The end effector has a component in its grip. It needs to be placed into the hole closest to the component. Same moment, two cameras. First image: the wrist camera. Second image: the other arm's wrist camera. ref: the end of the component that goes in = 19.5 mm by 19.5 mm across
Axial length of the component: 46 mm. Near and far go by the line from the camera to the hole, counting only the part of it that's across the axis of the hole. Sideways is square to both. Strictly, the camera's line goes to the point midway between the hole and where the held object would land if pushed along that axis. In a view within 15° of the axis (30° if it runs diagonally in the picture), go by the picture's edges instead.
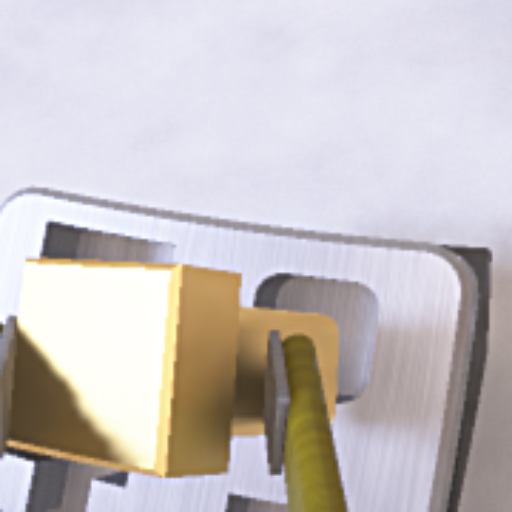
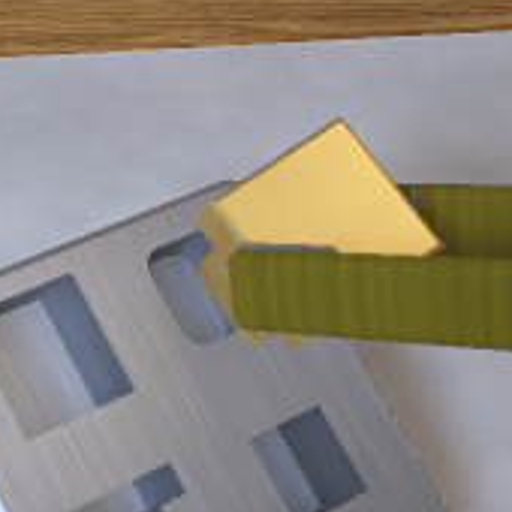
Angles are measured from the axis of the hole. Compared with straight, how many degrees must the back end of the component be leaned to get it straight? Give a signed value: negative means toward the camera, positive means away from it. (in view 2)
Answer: +20°
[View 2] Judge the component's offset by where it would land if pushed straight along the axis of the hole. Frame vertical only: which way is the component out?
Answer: Toward the bottom
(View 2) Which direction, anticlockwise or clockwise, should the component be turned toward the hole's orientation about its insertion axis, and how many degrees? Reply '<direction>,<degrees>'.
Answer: clockwise,7
